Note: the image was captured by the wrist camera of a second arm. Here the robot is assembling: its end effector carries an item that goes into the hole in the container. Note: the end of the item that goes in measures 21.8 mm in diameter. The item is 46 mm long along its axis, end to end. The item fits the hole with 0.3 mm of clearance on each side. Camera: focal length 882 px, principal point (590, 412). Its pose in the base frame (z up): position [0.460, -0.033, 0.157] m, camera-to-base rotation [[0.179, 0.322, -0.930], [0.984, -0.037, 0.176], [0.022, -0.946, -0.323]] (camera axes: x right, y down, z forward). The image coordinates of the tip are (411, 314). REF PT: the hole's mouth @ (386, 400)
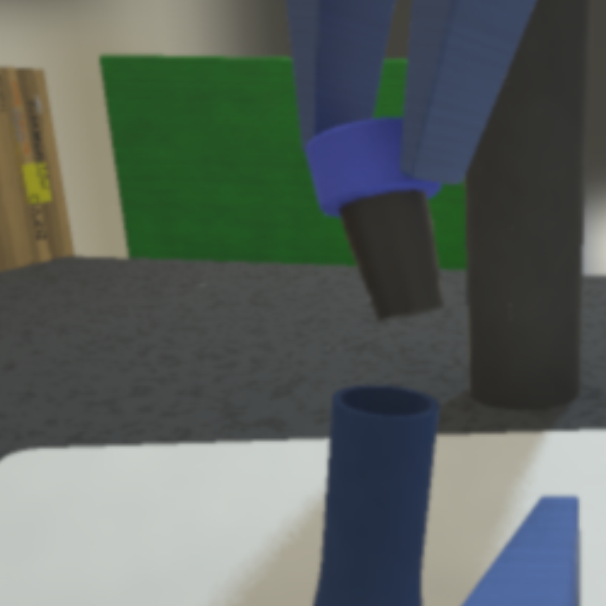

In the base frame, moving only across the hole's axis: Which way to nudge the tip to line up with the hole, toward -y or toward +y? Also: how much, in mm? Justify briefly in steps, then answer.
Move to the right ≈ -4.1 mm, along [0.00, 0.99, -0.13]
Move away from the viewer ≈ -7.3 mm, along [-1.00, 0.00, 0.00]
y: -4.1 × 0.99 + -7.3 × 0.0 = -4.1 mm
Final answer: 4.1 mm -y
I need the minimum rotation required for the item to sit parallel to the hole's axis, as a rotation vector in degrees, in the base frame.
[-19, 15, -2]
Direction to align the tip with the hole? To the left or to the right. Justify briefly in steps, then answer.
Tip at (411, 314), hole at (386, 400)
Gap along the axis ≈ 21.4 mm
Pushed straight in, it lands at (403, 393)
Its miss has a component of 16.4 px to the right
Scale that way ≈ 3.96 px/mm
Offset = 16.4 / 3.96 = 4.1 mm
Final answer: Left
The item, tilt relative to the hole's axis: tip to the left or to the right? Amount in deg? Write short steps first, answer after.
Tip at (411, 314)
30 mm back along its center line: (381, 197)
If it were straight, that would be at (422, 195)
The difference has a component of 40.6 px to the left
At about 4.13 px/mm, that's 40.6 / 4.13 = 9.8 mm
Its back end leans asin(9.8 / 30) = 19° that way, so its tip points to the right
Final answer: 19 deg right
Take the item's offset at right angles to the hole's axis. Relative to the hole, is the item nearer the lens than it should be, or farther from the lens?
Farther
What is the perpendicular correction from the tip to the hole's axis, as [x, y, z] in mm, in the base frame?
[7.3, -4.1, 0.5]
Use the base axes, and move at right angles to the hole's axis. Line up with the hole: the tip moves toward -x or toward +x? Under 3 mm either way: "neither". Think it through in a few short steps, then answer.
Move to the right ≈ -4.1 mm, along [0.00, 0.99, -0.13]
Move away from the viewer ≈ -7.3 mm, along [-1.00, 0.00, 0.00]
x: -4.1 × 0.0 + -7.3 × -1.0 = 7.3 mm
Final answer: +x
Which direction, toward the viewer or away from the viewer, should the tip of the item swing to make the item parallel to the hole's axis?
Away
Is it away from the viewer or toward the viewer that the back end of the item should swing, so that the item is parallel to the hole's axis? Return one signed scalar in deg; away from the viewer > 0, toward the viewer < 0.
-16
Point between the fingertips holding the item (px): (380, 169)
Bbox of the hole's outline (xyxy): [340, 387, 430, 415]
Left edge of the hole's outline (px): (340, 396)
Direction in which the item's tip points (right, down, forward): [0.23, 0.97, 0.10]
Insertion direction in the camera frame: [-0.15, 0.94, 0.30]
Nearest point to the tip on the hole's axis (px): (393, 318)
